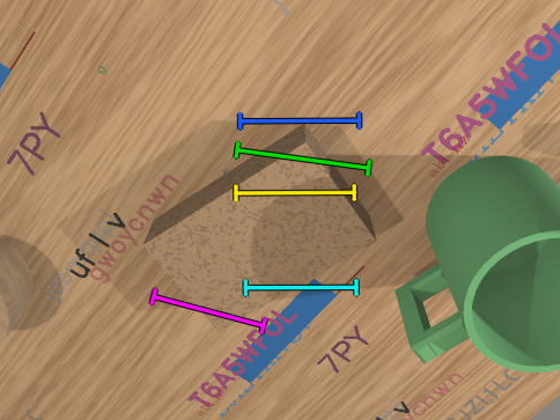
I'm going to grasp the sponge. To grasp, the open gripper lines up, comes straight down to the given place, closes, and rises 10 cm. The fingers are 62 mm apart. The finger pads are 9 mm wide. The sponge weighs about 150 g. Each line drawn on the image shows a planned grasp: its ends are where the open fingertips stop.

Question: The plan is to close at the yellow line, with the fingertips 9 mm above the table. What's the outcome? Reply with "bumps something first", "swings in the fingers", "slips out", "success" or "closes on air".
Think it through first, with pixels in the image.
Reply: Open fingertips: (236, 193) and (354, 192)
Way in: a finger hits the sponge at (233, 215).
Answer: bumps something first
